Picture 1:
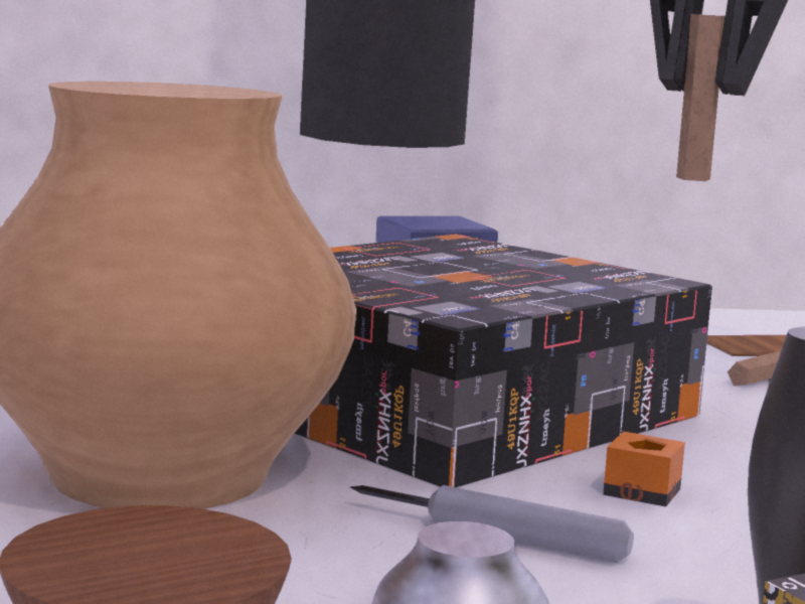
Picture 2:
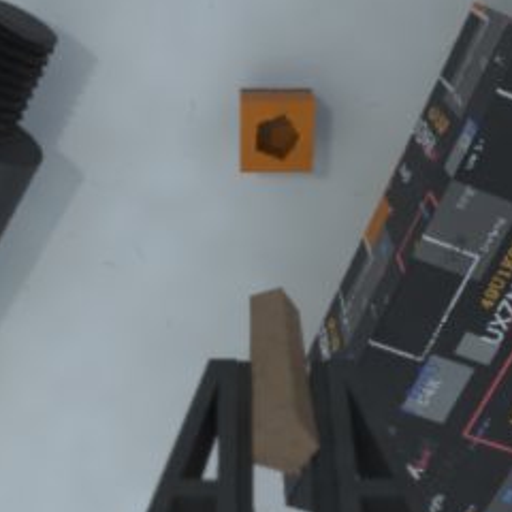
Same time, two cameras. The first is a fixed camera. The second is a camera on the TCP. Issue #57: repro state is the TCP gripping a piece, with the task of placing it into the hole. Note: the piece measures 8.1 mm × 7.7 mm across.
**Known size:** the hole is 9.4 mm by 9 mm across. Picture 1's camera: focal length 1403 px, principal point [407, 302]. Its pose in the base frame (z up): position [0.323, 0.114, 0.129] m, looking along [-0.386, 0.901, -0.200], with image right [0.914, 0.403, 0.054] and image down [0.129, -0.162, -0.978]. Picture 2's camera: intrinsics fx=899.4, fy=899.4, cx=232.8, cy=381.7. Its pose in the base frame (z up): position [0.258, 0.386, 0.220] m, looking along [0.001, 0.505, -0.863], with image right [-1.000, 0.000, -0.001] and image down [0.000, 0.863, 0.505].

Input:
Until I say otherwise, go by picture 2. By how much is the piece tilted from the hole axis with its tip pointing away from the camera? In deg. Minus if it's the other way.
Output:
1
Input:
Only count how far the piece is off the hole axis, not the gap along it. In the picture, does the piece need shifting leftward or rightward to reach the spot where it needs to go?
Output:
It needs shifting rightward.
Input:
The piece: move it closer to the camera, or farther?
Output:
Closer
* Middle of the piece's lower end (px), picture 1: [693, 179]
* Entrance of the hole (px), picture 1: [646, 444]
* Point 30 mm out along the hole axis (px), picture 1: [657, 323]
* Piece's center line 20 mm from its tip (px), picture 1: [701, 94]
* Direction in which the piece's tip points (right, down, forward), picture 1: [-0.05, 0.97, 0.22]
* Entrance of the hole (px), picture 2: [277, 138]
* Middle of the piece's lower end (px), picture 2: [271, 310]
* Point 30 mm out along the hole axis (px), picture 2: [284, 182]
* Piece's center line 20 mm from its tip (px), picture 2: [276, 372]
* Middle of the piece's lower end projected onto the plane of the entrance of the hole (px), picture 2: [260, 181]
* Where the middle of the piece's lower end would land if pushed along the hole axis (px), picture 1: [669, 436]
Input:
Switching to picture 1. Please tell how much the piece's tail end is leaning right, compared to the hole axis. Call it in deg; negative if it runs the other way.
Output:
0
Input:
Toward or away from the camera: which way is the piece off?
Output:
Away from the camera
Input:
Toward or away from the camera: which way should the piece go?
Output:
Toward the camera
